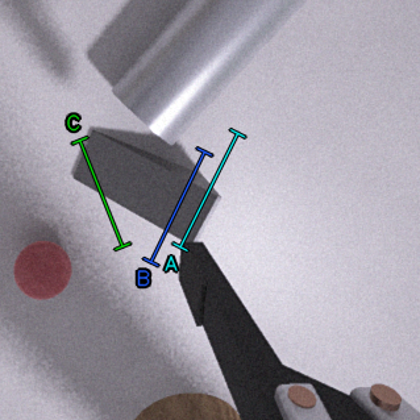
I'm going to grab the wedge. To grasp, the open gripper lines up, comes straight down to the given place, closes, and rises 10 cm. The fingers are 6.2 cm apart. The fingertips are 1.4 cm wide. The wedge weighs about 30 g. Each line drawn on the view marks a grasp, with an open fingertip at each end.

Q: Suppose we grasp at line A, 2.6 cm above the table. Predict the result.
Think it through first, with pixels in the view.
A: Open fingertips: [180, 247] and [237, 133]
Way in: clear.
The fingers overlap it by 0.8 cm from their tips.
Width at the pads: 2.8 cm
Once gripped, the pads press on it head-on.
Weight: about 30 g
Center of mass: [156, 188], 2.0 cm horizontally from the middle of where it's gripped
The pads can hold that.
Answer: It's held firmly, and lifts cleanly.
